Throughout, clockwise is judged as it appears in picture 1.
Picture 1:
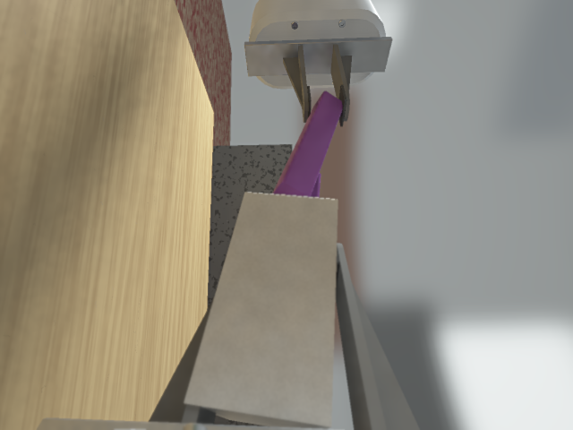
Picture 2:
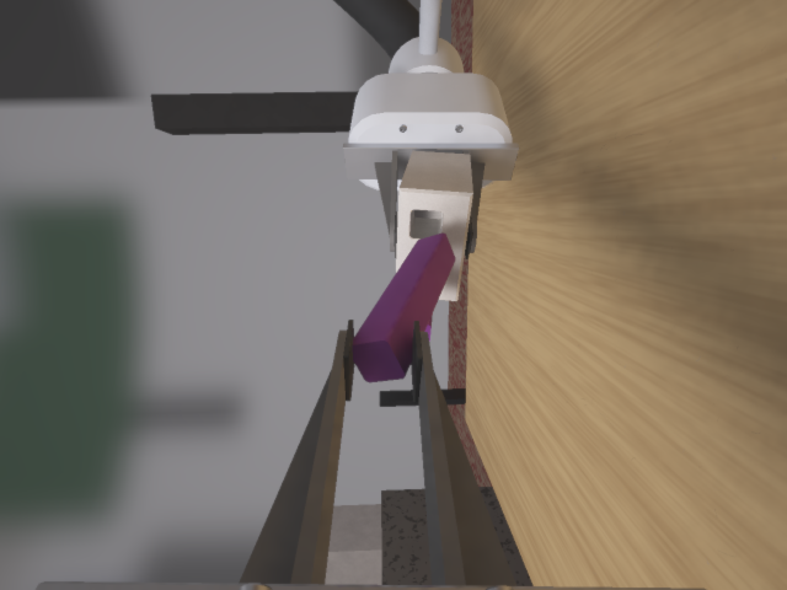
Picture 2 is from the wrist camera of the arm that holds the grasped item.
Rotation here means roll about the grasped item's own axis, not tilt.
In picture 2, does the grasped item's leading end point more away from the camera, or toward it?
Away
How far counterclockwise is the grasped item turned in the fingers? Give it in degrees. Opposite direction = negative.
-27.1
